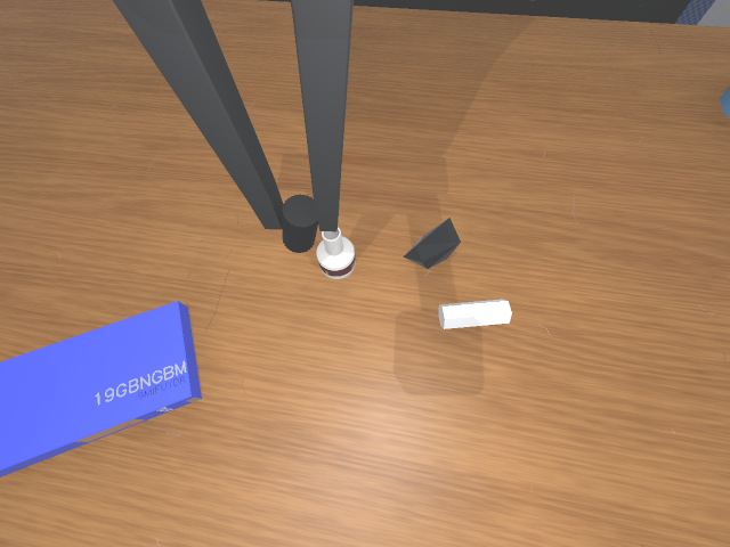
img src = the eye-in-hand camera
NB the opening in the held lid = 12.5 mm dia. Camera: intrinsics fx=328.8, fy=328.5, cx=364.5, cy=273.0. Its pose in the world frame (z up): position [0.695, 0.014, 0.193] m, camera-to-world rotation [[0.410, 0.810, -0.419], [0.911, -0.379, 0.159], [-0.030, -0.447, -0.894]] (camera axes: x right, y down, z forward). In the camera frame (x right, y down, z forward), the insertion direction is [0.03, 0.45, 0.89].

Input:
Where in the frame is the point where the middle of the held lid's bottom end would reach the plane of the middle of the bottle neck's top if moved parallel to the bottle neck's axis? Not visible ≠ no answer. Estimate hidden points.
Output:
(304, 253)
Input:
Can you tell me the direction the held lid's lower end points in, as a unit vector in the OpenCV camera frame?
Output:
[-0.23, 0.34, 0.91]
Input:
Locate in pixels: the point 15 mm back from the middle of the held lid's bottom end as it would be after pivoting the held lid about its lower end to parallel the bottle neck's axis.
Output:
(292, 221)
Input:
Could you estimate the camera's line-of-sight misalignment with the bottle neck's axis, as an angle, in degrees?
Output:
34
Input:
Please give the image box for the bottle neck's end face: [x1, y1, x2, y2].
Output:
[321, 225, 340, 241]
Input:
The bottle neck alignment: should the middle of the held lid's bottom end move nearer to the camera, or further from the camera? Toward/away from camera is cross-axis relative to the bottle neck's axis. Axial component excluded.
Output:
Further
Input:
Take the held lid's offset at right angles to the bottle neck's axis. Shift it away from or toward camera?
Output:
Away
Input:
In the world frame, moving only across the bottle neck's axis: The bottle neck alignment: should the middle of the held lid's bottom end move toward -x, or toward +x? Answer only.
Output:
-x
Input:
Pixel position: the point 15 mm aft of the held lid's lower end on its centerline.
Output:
(300, 224)
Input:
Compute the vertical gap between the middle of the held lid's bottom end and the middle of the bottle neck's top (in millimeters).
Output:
15
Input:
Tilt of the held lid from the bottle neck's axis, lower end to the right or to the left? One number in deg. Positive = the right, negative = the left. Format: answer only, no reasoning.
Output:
-12
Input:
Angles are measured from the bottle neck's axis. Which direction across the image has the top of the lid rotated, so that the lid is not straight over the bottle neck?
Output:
Right
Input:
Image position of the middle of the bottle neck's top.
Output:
(331, 232)
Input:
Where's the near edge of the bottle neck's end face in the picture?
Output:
(333, 240)
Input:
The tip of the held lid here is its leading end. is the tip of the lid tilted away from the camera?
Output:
yes
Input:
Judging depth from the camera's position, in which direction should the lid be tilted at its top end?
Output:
Away from the camera's position
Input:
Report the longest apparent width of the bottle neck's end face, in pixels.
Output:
19
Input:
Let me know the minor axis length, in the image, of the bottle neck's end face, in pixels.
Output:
16
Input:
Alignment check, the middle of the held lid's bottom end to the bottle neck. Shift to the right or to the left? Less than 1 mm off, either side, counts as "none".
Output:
Right
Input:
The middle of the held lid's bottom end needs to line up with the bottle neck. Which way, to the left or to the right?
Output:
Right
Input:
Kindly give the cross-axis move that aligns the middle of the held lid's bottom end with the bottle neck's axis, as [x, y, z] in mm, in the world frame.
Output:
[-6.0, 18.4, 0.0]
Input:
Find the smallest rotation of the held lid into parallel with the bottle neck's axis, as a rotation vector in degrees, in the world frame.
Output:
[11, -12, 0]
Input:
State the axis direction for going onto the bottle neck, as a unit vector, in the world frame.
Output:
[0.00, 0.00, -1.00]
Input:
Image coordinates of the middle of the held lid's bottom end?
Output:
(298, 238)
